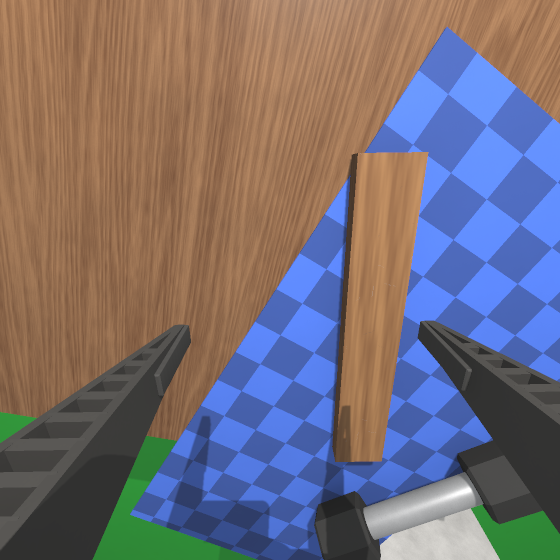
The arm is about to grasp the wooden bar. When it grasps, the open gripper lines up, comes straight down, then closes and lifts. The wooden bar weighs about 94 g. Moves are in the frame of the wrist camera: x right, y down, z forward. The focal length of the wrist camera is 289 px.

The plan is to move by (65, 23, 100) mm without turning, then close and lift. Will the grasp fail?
No.

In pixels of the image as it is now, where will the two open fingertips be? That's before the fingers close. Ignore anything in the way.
(315, 338) and (441, 336)

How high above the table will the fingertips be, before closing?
6 mm
